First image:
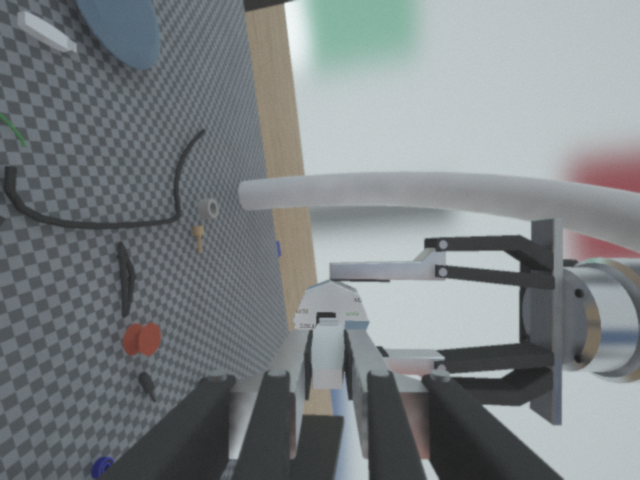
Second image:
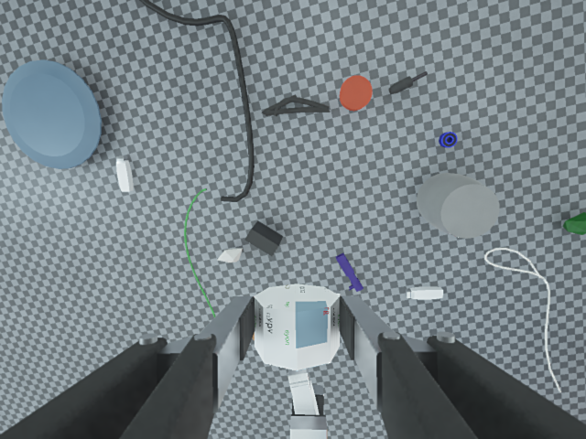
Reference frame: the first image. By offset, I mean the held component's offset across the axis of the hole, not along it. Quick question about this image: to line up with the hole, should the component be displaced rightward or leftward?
It should be displaced leftward.
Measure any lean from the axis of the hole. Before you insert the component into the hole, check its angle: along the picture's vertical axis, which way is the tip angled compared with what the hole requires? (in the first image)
Up
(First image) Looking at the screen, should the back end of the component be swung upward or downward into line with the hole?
upward
